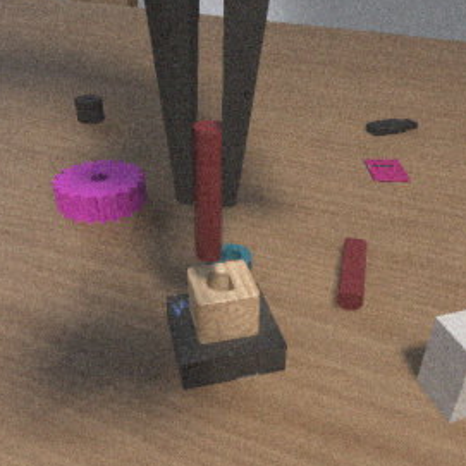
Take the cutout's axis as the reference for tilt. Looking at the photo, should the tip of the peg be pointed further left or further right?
It should be pointed further right.

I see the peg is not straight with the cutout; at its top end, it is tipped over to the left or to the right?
It is tipped to the right.

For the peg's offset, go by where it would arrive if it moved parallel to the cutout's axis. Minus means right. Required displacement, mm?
-3.8 mm

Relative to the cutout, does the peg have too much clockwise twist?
Yes.
